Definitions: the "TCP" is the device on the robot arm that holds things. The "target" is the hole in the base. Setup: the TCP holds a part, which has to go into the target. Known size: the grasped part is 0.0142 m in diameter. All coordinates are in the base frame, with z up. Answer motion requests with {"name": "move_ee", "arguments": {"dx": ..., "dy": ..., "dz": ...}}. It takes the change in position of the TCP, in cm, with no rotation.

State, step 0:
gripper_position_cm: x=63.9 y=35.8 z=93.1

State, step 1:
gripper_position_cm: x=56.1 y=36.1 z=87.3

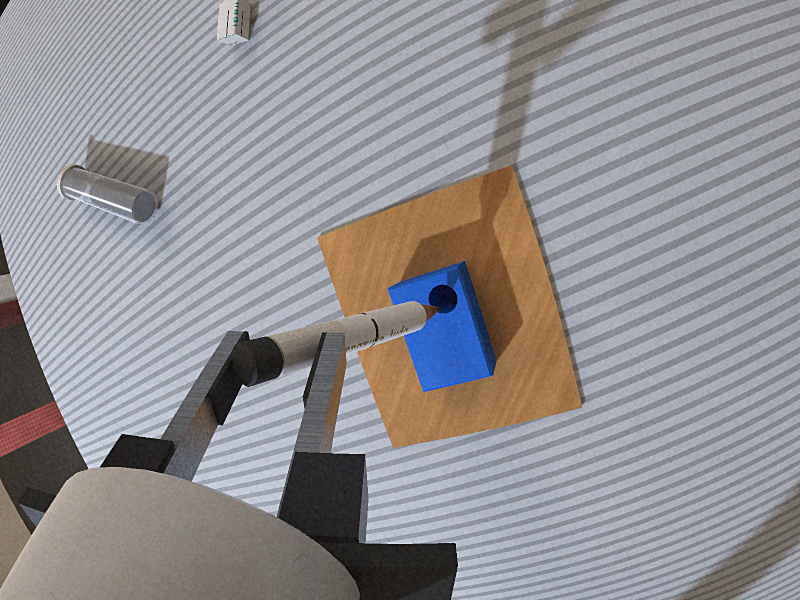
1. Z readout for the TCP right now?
87.3

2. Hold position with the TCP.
{"name": "move_ee", "arguments": {"dx": 0.0, "dy": 0.0, "dz": 0.0}}
